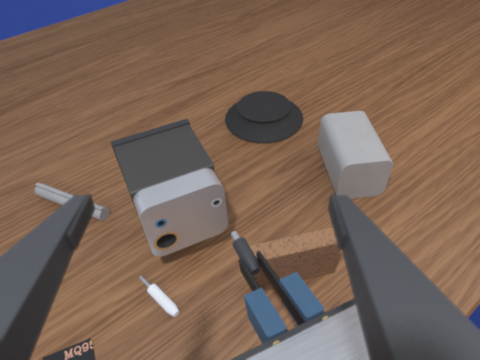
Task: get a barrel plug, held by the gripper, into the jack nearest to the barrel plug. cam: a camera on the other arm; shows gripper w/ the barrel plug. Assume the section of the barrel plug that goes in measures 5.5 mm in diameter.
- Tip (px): (233, 232)
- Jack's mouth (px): (216, 202)
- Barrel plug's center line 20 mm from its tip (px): (243, 250)
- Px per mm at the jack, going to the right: 1.1
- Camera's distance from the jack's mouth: 33.9 cm
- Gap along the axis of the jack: 37 mm
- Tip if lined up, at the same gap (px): (233, 232)
